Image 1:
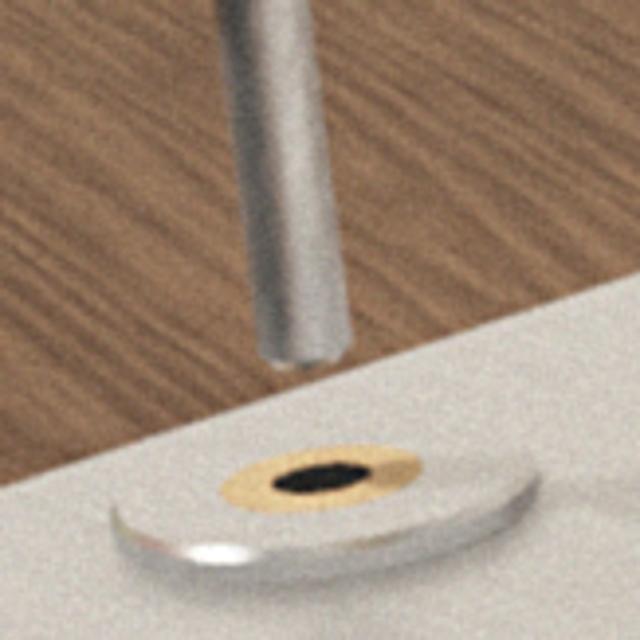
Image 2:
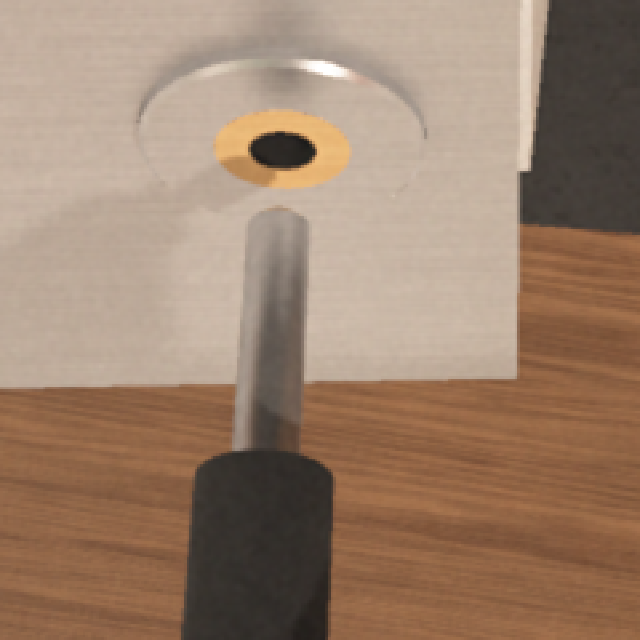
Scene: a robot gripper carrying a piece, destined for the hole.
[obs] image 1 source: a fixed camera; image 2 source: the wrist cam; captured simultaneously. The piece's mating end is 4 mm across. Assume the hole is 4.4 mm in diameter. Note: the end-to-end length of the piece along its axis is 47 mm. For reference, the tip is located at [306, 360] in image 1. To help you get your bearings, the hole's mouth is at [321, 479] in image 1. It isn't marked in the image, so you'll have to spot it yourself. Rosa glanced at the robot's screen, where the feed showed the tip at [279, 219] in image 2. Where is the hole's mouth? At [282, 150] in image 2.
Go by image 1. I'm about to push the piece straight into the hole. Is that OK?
Yes. It's lined up and straight, so slide it straight in.
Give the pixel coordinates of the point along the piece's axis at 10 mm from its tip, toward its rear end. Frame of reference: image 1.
[277, 130]
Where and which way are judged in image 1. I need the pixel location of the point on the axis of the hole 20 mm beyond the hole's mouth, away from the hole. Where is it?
[262, 18]
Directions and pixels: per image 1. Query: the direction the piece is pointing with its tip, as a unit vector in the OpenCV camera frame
[0.14, 0.89, 0.44]
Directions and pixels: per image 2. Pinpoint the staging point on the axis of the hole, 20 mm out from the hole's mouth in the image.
[268, 429]
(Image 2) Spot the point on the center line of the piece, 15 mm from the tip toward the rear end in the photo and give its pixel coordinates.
[267, 433]
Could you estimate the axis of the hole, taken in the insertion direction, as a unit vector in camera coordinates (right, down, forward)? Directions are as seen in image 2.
[-0.04, -0.84, 0.54]
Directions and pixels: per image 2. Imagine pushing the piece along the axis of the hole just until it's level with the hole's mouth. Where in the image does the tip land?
[283, 150]
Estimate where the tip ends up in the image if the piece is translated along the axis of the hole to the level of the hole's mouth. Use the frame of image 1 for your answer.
[321, 478]
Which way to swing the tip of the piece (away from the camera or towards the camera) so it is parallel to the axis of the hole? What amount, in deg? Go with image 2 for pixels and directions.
0 deg
